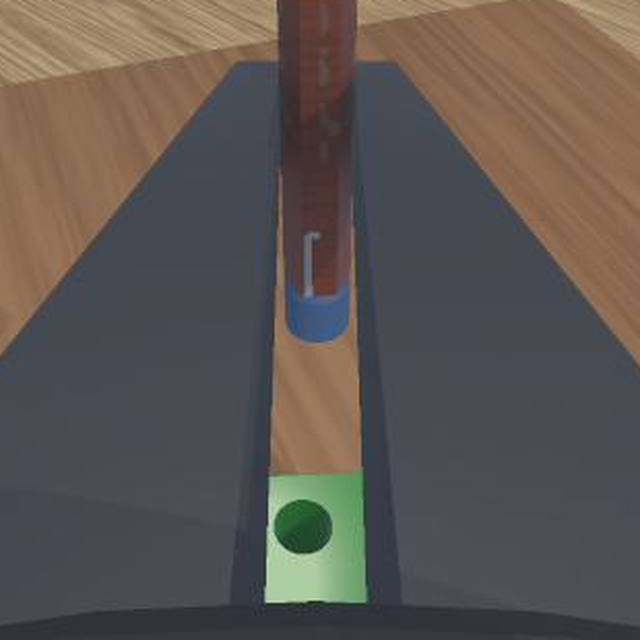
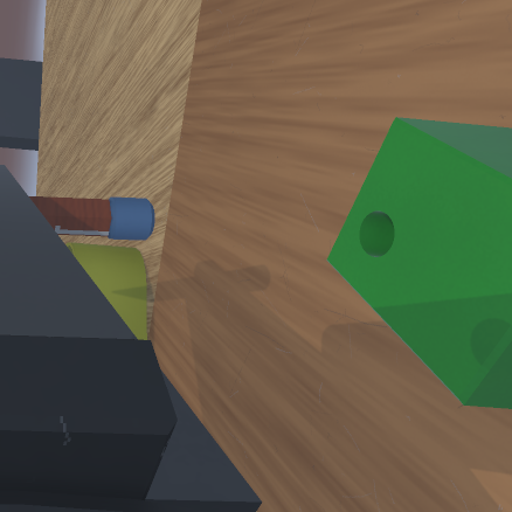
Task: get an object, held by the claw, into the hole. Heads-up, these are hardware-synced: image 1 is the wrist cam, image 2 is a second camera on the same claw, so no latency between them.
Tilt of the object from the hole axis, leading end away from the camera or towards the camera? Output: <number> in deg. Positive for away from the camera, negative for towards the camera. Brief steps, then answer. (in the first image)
If it were straight, the object would be seen about 44° from end-on
It's seen about 43° from end-on
Its tail end leans 44 - 43 = 1° towards the camera, so its leading end points away from the camera
Answer: 1

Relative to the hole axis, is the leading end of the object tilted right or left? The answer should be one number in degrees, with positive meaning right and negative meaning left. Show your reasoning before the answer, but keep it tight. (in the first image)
Leading end at (317, 322)
50 mm back along its center line: (317, 17)
If it were straight, that would be at (336, 13)
The difference has a component of 18.6 px left
At about 8.74 px/mm, that's 18.6 / 8.74 = 2.1 mm
Its tail end leans asin(2.1 / 50) = 2° that way, so its leading end points right
Answer: 2
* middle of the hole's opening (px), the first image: (303, 526)
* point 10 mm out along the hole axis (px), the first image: (305, 490)
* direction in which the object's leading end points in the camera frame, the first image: [0.00, 0.83, 0.55]
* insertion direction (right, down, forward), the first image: [-0.04, 0.84, 0.54]
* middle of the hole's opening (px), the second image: (376, 233)
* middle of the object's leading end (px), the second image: (149, 219)
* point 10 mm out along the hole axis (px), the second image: (332, 230)
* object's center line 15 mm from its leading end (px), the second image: (80, 216)
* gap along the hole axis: 52.0 mm
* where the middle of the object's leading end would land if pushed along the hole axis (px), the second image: (382, 239)
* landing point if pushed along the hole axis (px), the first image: (303, 538)
